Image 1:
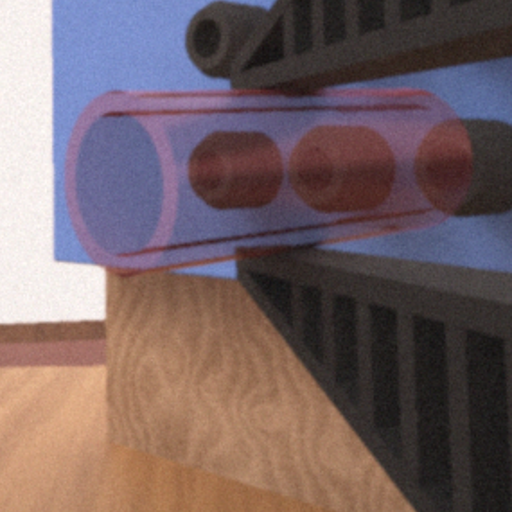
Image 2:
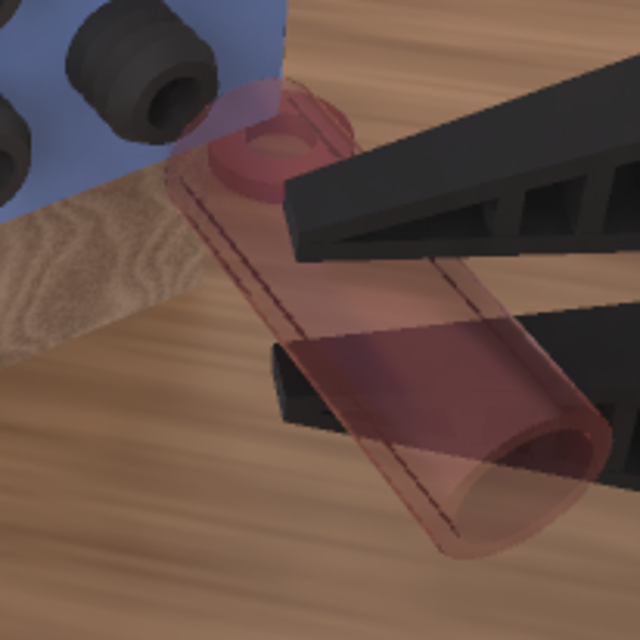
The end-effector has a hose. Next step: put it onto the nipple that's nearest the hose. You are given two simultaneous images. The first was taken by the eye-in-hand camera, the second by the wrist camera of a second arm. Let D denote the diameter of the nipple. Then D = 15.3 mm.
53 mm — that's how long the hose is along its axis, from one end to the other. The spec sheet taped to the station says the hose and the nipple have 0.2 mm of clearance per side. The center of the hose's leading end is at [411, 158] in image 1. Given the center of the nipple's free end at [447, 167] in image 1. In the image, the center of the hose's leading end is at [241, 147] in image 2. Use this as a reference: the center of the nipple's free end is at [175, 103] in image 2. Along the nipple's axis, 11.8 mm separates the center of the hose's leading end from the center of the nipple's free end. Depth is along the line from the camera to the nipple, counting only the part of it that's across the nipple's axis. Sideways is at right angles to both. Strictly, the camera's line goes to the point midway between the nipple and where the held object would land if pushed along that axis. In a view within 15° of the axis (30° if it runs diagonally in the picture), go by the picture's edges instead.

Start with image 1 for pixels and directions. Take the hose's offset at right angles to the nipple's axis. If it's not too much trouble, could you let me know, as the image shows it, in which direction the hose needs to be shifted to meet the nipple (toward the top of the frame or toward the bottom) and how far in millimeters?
Toward the bottom of the frame, 1.4 mm

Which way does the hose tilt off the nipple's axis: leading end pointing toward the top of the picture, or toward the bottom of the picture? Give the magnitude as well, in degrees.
up, 3 degrees

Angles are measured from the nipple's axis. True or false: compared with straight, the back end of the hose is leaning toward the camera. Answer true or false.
false

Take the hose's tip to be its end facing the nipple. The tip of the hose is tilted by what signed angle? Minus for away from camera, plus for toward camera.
+3°

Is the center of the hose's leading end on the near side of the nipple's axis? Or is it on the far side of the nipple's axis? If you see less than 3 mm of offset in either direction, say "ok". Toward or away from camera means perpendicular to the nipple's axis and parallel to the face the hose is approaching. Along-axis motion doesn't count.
ok

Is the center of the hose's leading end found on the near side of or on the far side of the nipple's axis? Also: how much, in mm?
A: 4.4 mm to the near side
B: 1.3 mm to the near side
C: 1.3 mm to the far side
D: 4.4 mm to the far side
B

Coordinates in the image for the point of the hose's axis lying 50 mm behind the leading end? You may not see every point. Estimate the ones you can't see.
[136, 182]

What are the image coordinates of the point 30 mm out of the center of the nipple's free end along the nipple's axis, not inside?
[324, 170]

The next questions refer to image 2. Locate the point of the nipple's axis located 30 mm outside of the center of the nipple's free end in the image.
[325, 258]

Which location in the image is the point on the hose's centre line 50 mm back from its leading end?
[506, 466]

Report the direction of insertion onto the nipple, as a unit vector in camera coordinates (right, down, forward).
[-0.46, -0.56, 0.69]

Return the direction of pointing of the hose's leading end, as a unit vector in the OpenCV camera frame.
[-0.41, -0.61, 0.67]

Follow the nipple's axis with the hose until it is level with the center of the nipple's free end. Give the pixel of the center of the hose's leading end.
[185, 90]

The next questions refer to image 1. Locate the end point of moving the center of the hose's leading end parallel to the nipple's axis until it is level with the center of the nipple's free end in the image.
[455, 158]
